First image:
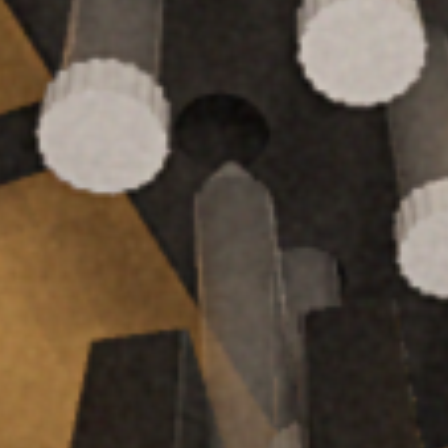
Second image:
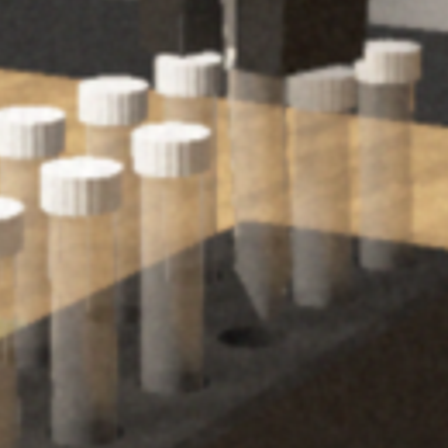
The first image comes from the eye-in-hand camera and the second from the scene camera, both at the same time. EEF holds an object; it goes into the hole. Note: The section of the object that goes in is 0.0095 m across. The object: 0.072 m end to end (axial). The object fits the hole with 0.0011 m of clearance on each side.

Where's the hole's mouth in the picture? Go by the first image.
[221, 132]

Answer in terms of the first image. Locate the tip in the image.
[229, 169]

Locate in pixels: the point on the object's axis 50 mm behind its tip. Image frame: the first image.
[254, 428]

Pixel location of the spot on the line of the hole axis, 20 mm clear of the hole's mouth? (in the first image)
[222, 224]

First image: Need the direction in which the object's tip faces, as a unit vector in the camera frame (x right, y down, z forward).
[-0.23, -0.62, 0.75]

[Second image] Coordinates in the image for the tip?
[267, 318]

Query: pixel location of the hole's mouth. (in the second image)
[251, 337]

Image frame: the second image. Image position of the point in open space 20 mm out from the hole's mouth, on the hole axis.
[251, 220]

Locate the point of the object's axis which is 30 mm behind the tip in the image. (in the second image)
[259, 142]

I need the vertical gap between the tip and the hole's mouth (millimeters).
2.3 mm

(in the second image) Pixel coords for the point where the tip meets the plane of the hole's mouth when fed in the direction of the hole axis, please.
[267, 331]

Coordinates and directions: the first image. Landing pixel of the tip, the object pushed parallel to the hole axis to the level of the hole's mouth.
[229, 160]

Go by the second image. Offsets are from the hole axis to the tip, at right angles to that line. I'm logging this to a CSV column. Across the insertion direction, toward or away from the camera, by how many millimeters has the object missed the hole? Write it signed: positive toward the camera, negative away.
-3.3

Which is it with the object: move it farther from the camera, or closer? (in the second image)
Move it closer to the camera, 3.3 mm.

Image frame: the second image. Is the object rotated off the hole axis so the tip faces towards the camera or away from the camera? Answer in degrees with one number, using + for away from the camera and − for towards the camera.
-1

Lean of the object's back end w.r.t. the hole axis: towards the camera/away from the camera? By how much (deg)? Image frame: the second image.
away, 1°

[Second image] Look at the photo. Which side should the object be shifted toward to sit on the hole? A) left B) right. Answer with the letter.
A

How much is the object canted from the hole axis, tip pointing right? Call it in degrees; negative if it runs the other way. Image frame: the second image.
3

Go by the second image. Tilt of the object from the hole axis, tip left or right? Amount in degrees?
right, 3°
